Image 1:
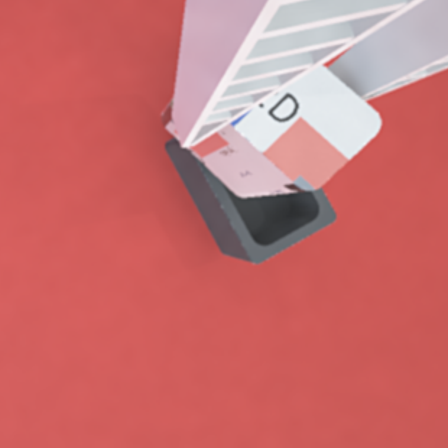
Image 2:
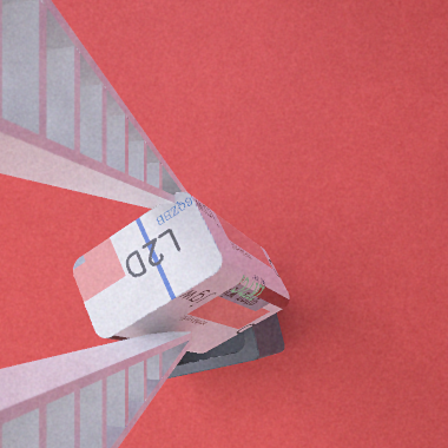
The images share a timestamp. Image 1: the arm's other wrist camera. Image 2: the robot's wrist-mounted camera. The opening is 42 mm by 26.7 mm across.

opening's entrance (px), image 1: (262, 179)
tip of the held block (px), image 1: (225, 133)
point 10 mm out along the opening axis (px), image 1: (276, 179)
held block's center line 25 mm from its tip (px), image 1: (243, 123)
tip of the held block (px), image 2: (228, 300)
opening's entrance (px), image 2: (190, 326)
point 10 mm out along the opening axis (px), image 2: (177, 328)
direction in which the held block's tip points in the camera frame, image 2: [0.43, 0.19, 0.88]
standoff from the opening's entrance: 4.5 mm
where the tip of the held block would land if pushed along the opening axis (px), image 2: (234, 299)
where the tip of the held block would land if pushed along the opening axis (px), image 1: (220, 134)

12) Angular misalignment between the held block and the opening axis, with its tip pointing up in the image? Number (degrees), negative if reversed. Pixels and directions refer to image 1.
-4

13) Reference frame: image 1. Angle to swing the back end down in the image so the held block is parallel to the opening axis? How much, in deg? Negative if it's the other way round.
4

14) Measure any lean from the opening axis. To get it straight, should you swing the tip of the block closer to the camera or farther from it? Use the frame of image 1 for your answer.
closer

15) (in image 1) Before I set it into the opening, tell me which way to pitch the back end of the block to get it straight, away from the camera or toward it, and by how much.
Away from the camera by 11°

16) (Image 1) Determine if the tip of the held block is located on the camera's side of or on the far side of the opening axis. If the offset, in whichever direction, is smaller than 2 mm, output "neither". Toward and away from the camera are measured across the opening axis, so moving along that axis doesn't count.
camera's side

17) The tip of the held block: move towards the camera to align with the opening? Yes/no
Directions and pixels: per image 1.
no

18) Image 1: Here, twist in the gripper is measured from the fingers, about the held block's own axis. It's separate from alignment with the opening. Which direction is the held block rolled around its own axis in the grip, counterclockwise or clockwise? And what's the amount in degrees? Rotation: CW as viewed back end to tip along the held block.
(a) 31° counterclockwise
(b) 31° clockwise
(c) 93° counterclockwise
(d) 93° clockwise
a

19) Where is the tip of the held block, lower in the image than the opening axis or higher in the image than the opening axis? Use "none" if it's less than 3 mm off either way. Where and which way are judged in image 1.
higher

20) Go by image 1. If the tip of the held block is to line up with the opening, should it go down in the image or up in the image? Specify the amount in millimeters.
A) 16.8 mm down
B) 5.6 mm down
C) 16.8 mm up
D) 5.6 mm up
A

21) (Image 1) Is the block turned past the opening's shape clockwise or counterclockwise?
counterclockwise

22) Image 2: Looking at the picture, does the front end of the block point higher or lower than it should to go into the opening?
lower

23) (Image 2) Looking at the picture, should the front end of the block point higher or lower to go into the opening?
higher
